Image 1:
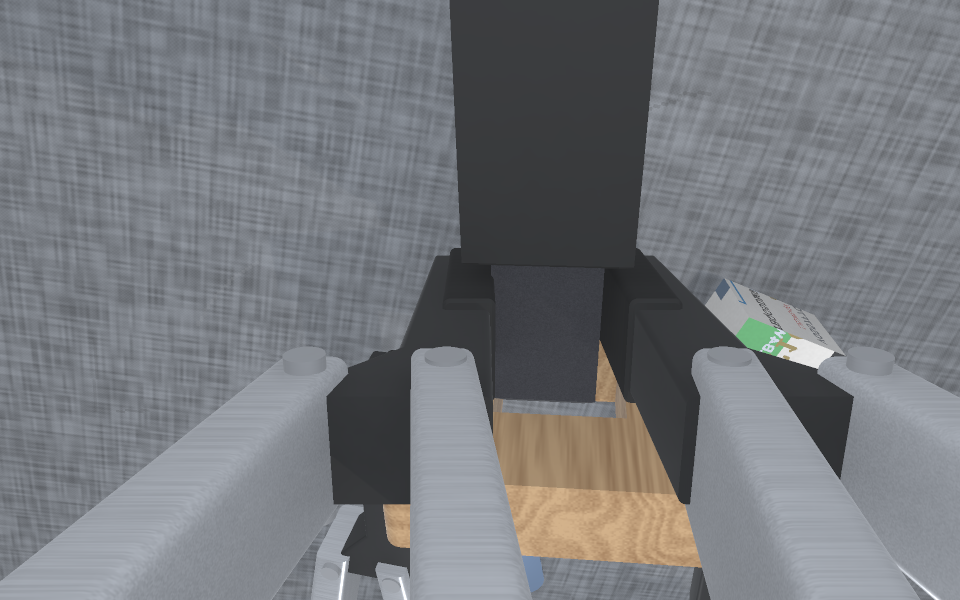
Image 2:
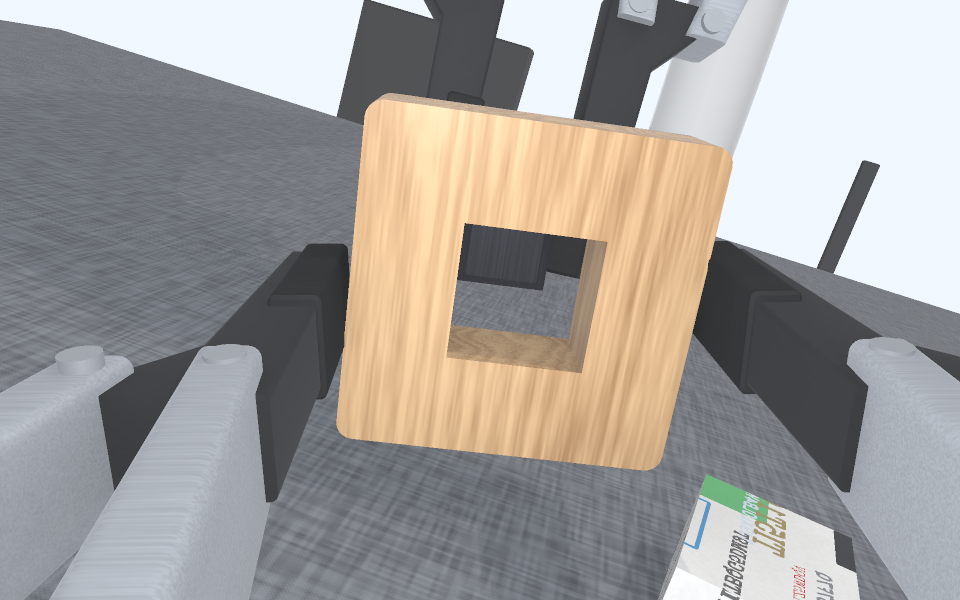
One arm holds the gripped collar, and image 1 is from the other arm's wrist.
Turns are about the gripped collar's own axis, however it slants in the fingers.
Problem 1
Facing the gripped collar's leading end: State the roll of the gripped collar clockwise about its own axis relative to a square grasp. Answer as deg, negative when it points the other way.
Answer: -7.9
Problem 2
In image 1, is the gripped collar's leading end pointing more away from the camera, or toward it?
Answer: Toward
